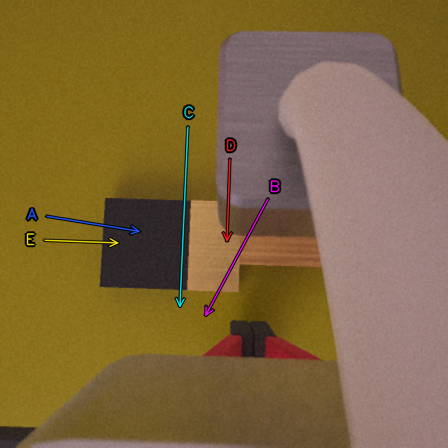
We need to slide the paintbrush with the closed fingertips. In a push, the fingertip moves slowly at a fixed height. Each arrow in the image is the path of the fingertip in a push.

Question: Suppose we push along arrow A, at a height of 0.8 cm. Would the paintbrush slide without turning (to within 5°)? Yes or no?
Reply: Yes
